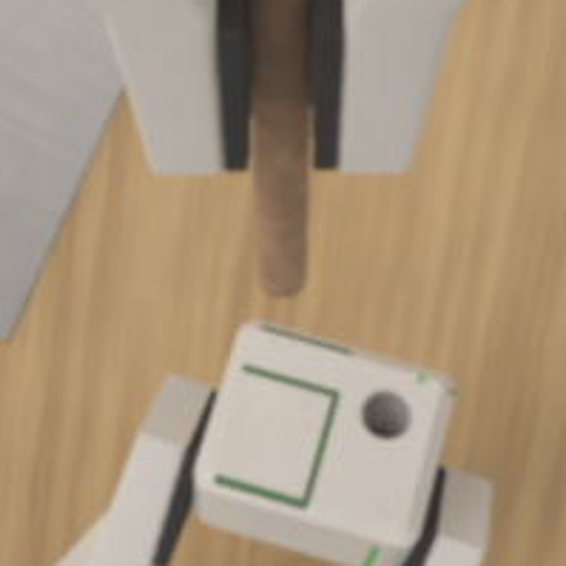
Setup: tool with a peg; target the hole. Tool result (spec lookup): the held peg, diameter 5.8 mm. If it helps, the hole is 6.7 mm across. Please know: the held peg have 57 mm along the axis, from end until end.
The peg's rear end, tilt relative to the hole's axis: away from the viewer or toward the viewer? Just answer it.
Away

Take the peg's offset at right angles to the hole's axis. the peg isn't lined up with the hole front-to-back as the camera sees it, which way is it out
back, away from the camera

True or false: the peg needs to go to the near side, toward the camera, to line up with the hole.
True
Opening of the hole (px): (387, 413)
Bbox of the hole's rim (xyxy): [362, 390, 412, 437]
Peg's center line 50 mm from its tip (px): (280, 28)
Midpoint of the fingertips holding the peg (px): (280, 99)
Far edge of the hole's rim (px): (392, 390)
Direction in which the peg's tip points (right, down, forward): [0.01, 0.45, 0.89]
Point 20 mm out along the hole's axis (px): (406, 363)
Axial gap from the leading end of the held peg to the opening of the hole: 27 mm
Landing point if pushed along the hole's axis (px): (271, 355)
